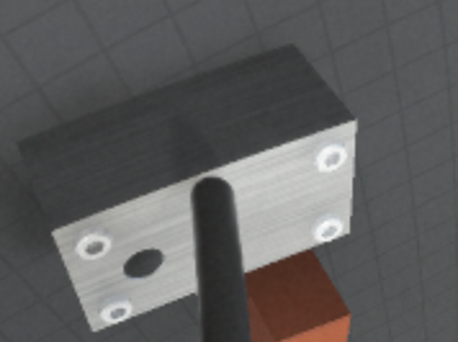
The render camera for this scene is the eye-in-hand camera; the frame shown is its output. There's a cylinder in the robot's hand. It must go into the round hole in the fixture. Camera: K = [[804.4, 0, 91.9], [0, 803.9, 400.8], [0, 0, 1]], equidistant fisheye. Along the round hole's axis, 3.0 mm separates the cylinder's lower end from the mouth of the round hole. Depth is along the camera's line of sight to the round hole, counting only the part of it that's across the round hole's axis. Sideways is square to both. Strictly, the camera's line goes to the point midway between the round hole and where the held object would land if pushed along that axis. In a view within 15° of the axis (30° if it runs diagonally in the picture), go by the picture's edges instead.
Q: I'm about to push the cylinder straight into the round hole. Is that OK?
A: Not yet. Swing the cylinder's back end 19 degrees to the right, pivoting on its tip. Move the cylinder 16.3 mm to the left and 15.2 mm away from the viewer. Then guide it straight in.
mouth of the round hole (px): (144, 264)
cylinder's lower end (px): (211, 181)
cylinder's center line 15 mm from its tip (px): (218, 258)
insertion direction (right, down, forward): [-0.30, -0.82, 0.49]
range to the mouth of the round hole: 14.2 cm
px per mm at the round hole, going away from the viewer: 3.5
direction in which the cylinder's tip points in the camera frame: [0.01, -0.90, 0.43]
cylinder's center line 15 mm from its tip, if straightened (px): (250, 249)
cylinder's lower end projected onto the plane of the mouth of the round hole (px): (203, 169)
